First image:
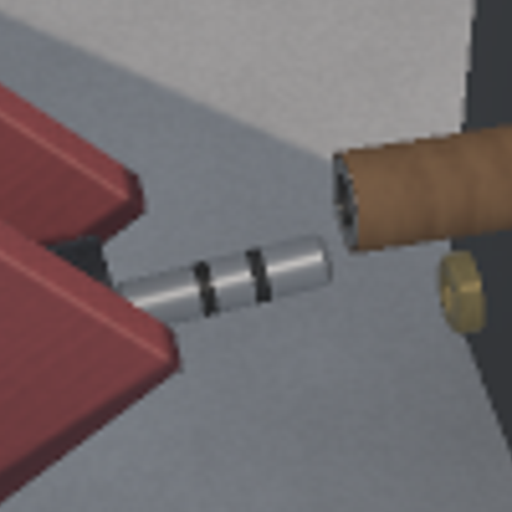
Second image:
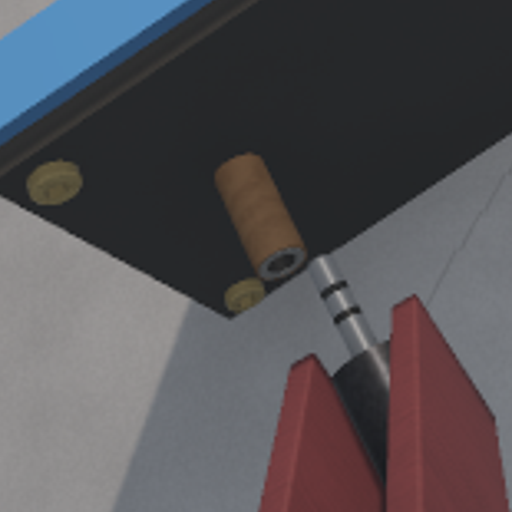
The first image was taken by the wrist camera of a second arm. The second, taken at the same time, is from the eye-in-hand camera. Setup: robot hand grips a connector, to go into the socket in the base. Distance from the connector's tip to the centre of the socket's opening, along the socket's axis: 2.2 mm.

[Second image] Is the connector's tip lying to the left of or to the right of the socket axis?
Right
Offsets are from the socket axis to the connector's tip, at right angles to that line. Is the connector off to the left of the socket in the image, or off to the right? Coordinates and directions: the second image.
It's off to the right.
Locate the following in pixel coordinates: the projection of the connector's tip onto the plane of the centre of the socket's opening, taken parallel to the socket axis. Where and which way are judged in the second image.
(311, 245)
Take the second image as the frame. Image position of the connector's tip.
(318, 259)
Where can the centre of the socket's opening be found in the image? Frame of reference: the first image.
(345, 203)
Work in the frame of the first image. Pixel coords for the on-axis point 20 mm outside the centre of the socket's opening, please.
(42, 250)
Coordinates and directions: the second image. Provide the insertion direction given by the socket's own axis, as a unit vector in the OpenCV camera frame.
[-0.44, -0.71, 0.56]
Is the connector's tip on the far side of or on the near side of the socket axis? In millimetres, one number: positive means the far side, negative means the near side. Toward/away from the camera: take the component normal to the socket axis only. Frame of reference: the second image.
-0.8
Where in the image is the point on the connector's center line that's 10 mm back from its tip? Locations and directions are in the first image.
(177, 295)
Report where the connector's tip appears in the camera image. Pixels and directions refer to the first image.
(328, 257)
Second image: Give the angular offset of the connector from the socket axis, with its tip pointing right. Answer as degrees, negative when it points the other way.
-1
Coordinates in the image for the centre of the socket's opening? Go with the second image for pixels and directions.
(281, 263)
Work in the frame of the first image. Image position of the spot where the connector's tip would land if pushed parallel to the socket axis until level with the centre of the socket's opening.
(362, 252)
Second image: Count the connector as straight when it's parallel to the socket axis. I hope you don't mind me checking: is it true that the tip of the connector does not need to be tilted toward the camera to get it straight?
Yes
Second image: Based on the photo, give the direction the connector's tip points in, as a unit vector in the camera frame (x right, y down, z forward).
[-0.47, -0.77, 0.43]
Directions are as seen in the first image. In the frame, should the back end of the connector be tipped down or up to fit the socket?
up
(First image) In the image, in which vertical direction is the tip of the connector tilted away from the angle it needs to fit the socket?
Up
